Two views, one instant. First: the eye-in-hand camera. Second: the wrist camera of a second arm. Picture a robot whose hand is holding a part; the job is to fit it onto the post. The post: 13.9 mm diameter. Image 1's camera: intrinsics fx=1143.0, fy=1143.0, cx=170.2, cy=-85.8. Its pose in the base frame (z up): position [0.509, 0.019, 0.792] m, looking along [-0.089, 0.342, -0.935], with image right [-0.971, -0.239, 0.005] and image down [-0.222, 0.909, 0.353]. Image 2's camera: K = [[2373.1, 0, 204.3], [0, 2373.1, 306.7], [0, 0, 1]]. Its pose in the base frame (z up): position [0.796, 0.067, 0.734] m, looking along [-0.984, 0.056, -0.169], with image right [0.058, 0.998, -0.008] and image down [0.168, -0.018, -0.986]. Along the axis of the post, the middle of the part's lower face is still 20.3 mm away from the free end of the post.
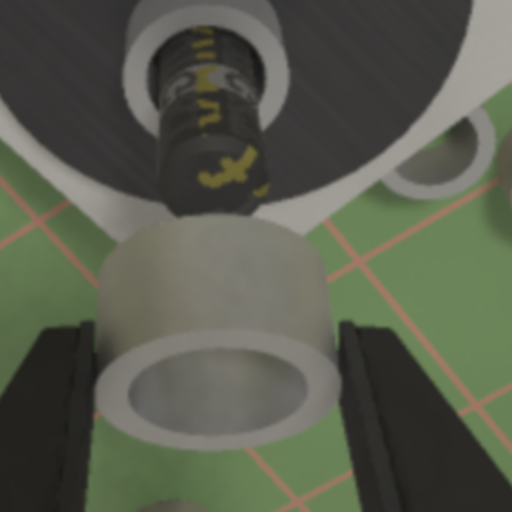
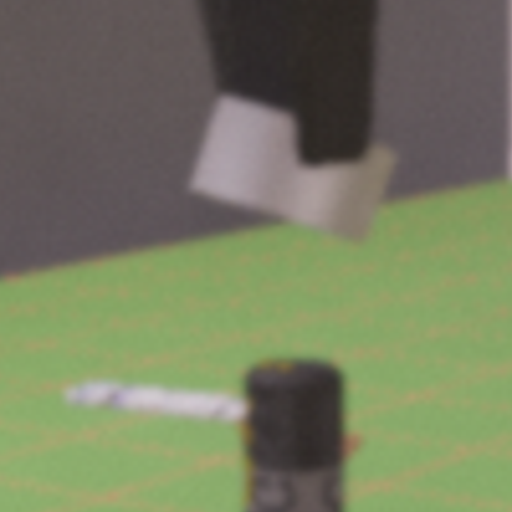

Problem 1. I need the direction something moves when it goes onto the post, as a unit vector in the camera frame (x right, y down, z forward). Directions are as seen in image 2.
[0.01, 0.99, 0.17]
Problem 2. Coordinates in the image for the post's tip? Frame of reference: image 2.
(294, 365)
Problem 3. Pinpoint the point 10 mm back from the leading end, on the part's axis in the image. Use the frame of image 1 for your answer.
(216, 368)
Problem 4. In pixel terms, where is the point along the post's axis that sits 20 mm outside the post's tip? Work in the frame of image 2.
(293, 217)
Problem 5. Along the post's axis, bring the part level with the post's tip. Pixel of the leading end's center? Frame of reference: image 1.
(205, 171)
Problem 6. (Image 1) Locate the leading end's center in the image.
(211, 279)
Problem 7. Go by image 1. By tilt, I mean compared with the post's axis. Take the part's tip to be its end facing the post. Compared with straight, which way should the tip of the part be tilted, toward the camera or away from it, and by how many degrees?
Away from the camera, 20°
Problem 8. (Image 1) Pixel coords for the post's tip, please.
(213, 188)
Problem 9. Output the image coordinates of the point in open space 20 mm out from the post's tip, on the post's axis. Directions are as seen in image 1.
(221, 296)
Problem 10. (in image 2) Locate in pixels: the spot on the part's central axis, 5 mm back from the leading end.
(290, 181)
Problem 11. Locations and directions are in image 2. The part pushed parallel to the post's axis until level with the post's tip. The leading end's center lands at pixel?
(279, 367)
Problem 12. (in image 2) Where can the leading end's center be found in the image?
(278, 217)
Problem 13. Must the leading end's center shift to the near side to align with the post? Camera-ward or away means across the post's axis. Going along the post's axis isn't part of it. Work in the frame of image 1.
No
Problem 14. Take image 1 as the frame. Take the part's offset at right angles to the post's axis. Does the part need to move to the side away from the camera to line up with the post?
Yes
